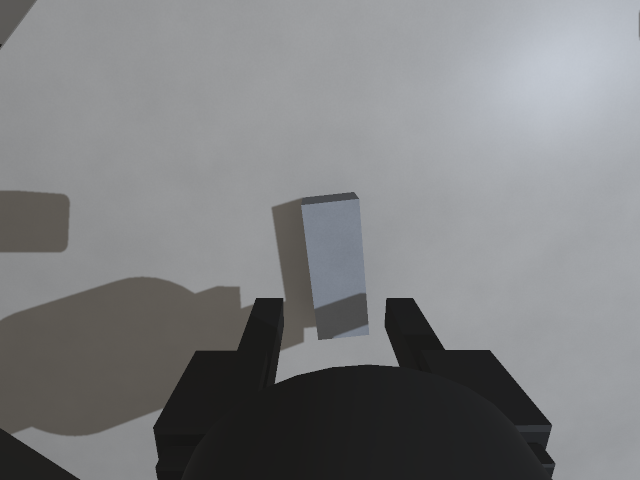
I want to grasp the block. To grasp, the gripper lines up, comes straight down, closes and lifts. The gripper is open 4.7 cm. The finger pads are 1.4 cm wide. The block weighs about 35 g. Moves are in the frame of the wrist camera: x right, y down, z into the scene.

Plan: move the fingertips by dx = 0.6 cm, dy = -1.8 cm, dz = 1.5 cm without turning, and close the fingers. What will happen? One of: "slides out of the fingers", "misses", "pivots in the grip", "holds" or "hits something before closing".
holds

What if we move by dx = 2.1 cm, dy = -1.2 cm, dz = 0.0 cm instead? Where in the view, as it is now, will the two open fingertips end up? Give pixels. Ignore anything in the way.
(329, 285) and (430, 285)

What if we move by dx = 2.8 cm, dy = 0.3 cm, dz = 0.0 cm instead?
(343, 318) and (444, 319)

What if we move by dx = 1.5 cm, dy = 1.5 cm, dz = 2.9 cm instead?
(316, 326) and (401, 326)

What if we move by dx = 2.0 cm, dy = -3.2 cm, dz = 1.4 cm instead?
(326, 242) and (419, 242)

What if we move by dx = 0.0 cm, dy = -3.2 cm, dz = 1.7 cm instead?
(287, 242) and (378, 242)

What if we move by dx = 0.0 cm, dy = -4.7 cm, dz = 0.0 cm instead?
(283, 209) and (384, 210)
